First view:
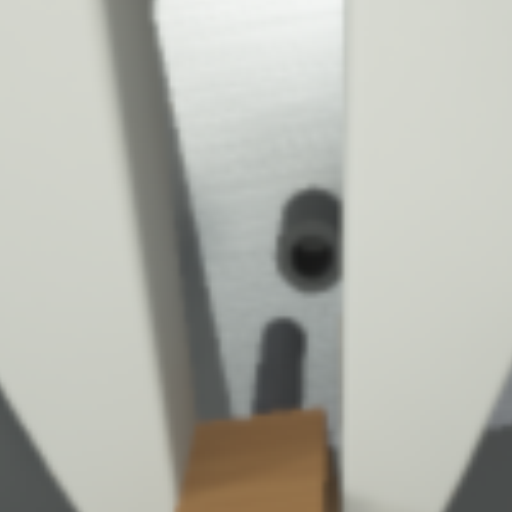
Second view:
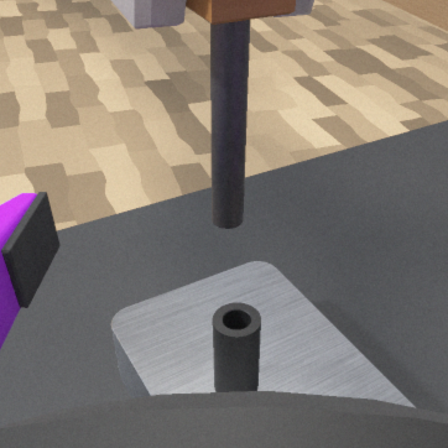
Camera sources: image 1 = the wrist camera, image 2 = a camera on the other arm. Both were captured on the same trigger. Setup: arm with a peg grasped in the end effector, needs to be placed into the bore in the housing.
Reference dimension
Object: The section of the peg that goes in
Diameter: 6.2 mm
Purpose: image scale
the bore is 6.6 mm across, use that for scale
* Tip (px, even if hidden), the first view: [283, 337]
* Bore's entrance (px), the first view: [311, 257]
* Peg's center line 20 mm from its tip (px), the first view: [278, 396]
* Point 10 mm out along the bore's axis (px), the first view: [310, 275]
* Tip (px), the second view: [227, 220]
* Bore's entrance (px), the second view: [236, 319]
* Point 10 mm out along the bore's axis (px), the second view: [237, 286]
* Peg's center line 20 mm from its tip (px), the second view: [228, 128]
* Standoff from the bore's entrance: 30 mm
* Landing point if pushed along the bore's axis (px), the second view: [228, 331]
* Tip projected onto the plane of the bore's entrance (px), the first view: [290, 275]
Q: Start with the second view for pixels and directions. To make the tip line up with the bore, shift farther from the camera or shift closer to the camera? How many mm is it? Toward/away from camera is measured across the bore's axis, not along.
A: 4 mm farther
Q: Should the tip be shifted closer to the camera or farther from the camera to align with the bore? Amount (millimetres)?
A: 4 mm farther
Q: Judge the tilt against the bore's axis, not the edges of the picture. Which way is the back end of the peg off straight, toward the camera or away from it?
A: Toward the camera, by 3°.
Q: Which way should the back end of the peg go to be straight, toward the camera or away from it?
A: Away from the camera, by 3°.
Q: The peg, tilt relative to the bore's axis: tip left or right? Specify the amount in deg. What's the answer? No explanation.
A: 1° left
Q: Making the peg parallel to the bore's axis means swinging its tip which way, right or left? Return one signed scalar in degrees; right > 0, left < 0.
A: 1
